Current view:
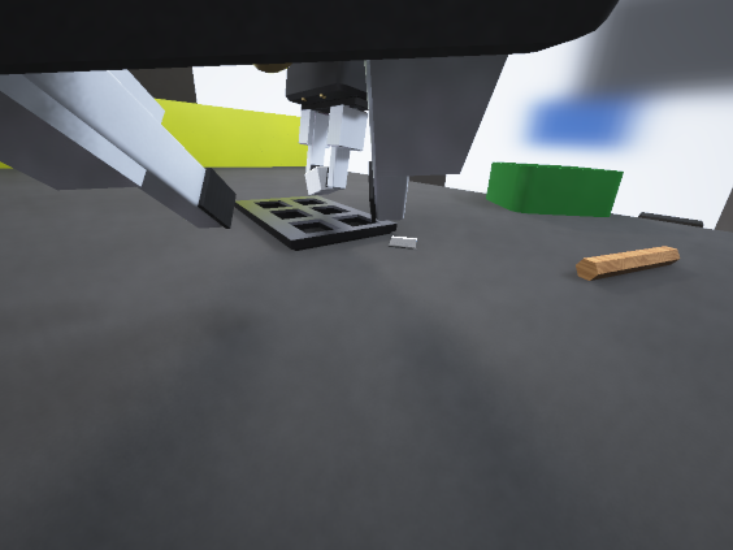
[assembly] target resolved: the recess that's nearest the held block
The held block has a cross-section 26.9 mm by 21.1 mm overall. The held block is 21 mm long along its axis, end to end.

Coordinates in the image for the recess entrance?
(329, 209)

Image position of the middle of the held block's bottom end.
(325, 192)

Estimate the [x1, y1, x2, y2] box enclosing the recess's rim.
[311, 205, 348, 214]

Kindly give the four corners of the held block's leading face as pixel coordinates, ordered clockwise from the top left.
(309, 195), (321, 190), (341, 189), (328, 194)

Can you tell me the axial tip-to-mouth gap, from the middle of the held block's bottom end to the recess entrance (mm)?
15.5 mm

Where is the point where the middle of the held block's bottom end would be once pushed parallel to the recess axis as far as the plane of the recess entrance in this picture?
(325, 208)

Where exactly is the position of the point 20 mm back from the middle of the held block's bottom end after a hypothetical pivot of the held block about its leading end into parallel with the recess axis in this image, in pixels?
(325, 170)

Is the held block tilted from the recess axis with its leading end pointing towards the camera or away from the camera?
towards

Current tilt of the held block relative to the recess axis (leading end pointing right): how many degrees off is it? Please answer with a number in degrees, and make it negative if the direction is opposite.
10.3

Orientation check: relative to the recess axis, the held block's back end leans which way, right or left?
left

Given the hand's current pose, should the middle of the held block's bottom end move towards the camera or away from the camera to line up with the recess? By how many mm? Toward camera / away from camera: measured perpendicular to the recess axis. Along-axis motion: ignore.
Hard to tell from this view: somewhere between 21.0 mm towards and 3.0 mm away. I'd look again from closer, or from another side.

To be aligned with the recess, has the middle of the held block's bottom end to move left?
no

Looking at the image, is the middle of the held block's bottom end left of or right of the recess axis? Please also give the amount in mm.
left, 3.8 mm

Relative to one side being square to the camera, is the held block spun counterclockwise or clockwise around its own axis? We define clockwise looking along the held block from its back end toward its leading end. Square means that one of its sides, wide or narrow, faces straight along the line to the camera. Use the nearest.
counterclockwise
